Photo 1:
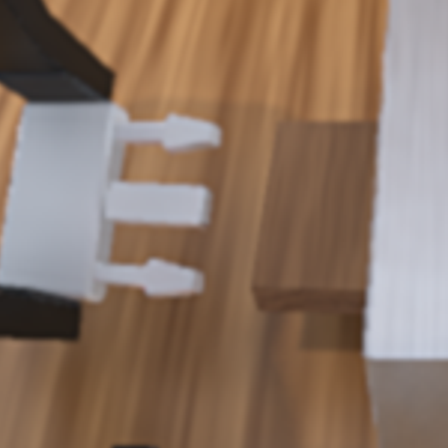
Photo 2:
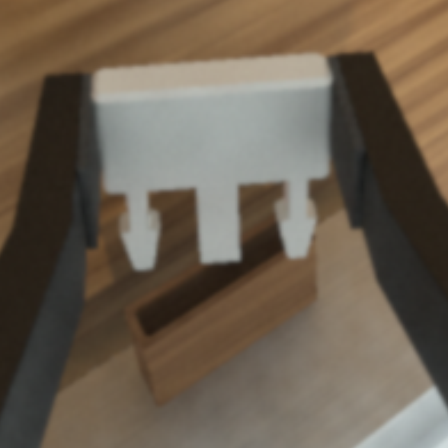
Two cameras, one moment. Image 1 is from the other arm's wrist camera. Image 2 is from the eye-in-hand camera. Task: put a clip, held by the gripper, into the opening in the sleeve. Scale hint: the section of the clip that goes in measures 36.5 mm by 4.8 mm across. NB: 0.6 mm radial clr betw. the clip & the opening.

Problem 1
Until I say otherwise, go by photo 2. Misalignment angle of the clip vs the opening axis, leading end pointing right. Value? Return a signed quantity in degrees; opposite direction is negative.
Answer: -4
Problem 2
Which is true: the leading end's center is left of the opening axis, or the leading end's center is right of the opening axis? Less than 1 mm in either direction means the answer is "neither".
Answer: neither
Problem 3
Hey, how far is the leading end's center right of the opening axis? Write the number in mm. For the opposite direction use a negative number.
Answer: 0.1
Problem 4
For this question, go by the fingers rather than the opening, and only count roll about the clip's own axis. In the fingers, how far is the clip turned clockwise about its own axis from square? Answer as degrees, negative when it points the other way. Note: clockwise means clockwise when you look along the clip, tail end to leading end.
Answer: 0
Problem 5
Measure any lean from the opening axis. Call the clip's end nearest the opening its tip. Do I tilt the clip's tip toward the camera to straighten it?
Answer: No.
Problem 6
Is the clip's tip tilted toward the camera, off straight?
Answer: Yes.
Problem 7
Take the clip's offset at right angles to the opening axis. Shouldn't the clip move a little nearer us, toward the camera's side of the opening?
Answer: No
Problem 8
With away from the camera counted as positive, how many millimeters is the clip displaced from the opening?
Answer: -2.5 mm
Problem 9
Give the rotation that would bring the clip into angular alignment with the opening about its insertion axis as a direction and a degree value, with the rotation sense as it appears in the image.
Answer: anticlockwise 26 deg
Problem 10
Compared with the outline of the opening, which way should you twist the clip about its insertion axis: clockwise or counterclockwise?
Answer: Twist it counterclockwise.
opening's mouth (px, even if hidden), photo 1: (268, 211)
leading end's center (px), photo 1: (206, 207)
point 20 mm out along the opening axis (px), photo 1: (170, 210)
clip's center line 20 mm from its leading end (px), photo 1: (116, 202)
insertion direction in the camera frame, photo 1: [1.00, 0.00, -0.05]
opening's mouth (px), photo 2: (222, 272)
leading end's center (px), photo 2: (219, 251)
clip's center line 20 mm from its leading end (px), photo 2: (215, 177)
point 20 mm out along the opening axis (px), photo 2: (213, 214)
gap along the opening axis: 11.8 mm
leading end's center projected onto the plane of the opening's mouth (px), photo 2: (224, 284)
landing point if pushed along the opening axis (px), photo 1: (265, 208)
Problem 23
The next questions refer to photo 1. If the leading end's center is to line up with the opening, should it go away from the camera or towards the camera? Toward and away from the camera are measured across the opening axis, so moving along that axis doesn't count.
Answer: away
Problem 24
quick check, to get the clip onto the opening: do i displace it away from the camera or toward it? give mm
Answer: away from the camera, 2.4 mm
